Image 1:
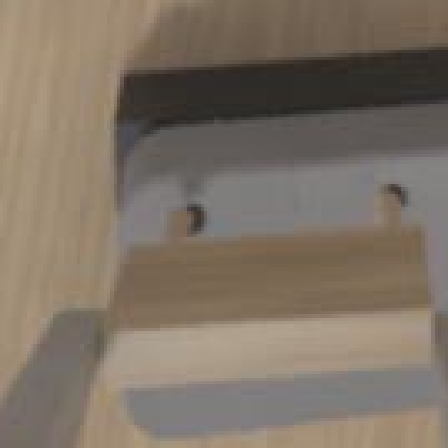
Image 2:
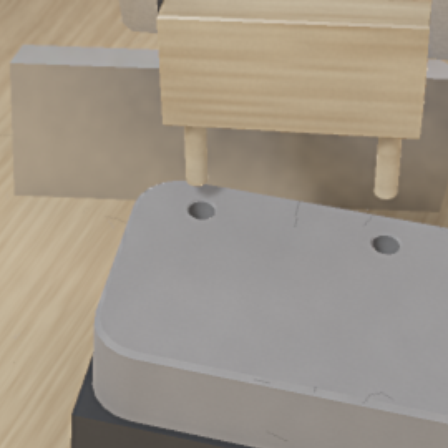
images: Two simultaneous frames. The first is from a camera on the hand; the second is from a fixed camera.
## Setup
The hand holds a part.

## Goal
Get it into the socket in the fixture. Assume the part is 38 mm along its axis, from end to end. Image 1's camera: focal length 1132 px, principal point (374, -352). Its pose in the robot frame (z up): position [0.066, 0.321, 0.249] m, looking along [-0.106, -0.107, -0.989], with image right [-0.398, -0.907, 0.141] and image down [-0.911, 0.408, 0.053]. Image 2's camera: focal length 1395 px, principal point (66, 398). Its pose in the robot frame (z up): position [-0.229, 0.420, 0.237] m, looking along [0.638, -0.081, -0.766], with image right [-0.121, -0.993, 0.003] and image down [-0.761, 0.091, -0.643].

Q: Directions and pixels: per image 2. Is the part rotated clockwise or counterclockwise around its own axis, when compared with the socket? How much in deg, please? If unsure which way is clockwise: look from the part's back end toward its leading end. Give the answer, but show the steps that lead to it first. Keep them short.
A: Across its leading end, its midline runs from (187, 181) to (396, 195)
Matched to the socket, that would run from (187, 179) to (396, 197)
So it's rolled about 2° counterclockwise
Final answer: Counterclockwise, 2 degrees

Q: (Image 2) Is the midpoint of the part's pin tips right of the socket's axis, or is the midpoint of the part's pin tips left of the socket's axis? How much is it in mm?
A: Left, 1.8 mm

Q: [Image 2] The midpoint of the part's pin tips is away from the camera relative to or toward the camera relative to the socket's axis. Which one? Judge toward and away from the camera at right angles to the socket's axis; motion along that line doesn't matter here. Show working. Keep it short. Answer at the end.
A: Image 2: leading end at (289, 188), socket at (293, 226)
Image 1: leading end at (284, 209), socket at (293, 209)
Let g be the gap along the axis, d the offset away from image 2's camera, and s the offset to the right in image 2
s ≈ -1.8 mm
In image 2 it looks 6.9 mm out along the axis: 0.74 g + 0.67 d = 6.9
In image 1 it looks -0.4 mm out along the axis: 0.49 g - 0.87 d + 0.04 s = -0.4
Solving: g = 5.9 mm, d = 3.7 mm
Final answer: Away

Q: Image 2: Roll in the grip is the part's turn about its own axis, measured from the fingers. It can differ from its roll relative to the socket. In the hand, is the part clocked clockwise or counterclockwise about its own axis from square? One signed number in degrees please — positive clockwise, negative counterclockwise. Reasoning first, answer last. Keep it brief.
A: Across its leading end, its midline runs from (187, 181) to (396, 195)
Square in the fingers, that would run from (189, 175) to (395, 201)
So it's rolled about 5° counterclockwise
Final answer: -5

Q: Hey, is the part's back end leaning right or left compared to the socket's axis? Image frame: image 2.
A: Left

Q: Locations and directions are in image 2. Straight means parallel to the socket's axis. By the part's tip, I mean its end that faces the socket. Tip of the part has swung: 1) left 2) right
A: 2

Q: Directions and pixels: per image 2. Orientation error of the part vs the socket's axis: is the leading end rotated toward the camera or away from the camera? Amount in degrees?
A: Toward, 3 degrees
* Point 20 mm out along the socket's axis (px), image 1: (302, 278)
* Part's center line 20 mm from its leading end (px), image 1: (276, 275)
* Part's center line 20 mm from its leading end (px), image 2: (291, 98)
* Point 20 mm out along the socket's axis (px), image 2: (307, 144)
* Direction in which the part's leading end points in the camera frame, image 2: [0.10, 0.70, 0.71]
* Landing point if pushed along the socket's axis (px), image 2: (286, 211)
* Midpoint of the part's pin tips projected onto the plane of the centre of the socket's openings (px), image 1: (282, 190)
